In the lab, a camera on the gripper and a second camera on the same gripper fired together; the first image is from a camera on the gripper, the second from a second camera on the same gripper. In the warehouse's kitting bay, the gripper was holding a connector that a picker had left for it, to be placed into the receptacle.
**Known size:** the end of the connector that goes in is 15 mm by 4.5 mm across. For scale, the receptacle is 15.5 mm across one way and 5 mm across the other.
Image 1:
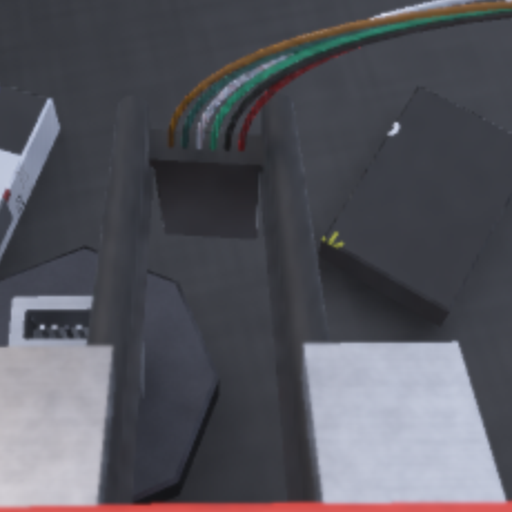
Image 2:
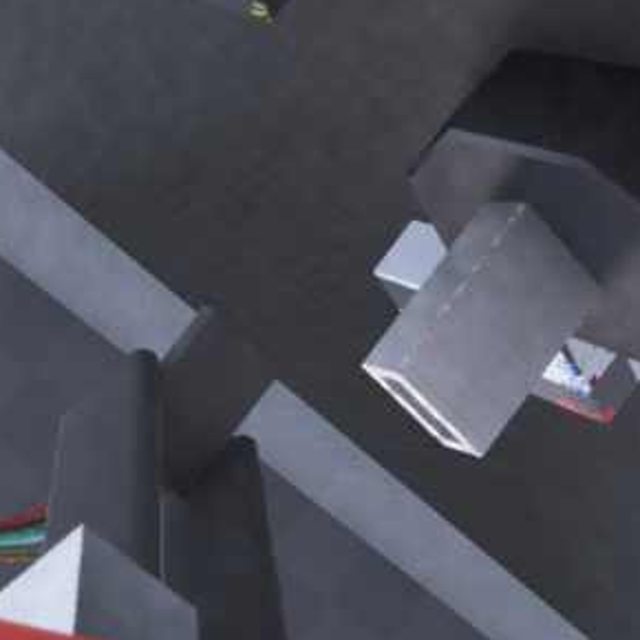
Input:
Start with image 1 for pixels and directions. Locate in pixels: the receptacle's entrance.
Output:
(72,324)
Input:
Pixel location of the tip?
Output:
(211,225)
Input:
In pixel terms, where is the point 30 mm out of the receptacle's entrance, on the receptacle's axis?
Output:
(45,255)
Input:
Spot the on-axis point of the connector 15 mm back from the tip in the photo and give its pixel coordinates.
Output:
(208,179)
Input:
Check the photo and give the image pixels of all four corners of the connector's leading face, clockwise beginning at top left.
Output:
(166,210), (258,215), (256,240), (163,235)
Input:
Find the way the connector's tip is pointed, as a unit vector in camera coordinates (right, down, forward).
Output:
[0.04, 0.55, 0.84]
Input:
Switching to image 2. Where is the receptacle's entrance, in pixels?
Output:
(421,410)
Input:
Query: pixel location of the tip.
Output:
(244,337)
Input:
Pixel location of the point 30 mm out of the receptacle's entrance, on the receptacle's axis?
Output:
(295,579)
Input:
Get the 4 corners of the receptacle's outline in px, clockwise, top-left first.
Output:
(377,375), (397,380), (465,446), (444,439)
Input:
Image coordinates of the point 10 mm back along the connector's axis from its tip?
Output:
(202,390)
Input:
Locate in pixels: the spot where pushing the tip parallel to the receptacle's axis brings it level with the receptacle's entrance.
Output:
(270,303)
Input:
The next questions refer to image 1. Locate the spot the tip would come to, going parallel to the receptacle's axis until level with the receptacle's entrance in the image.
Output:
(211,240)
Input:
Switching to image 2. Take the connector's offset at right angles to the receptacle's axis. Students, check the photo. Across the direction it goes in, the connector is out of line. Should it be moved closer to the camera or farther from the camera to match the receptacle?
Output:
Closer
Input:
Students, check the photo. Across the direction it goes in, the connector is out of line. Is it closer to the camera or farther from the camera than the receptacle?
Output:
Farther
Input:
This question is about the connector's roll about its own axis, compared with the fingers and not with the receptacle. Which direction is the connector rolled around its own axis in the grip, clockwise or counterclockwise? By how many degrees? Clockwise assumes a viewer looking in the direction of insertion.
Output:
5 deg clockwise
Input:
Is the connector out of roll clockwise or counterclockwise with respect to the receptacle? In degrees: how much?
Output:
5 deg clockwise
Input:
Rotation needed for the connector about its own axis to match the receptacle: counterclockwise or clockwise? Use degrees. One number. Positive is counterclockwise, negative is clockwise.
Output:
5
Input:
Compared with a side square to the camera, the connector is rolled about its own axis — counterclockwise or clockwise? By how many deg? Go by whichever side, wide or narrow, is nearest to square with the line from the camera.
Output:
29 deg clockwise
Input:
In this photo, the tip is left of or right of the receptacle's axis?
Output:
Left
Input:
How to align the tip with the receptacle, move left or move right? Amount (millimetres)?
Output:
27 mm right
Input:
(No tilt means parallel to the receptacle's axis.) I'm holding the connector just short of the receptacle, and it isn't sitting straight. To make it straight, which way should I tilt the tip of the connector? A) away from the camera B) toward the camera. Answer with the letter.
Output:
A
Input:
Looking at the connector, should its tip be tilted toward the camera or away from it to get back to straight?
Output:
away
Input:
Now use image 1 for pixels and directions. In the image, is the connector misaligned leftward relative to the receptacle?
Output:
No
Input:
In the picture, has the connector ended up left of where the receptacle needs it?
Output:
No
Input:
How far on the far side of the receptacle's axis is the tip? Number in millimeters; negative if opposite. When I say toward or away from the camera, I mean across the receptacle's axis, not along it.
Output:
10
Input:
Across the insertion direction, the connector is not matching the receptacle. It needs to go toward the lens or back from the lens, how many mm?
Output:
Toward the lens, 10 mm.
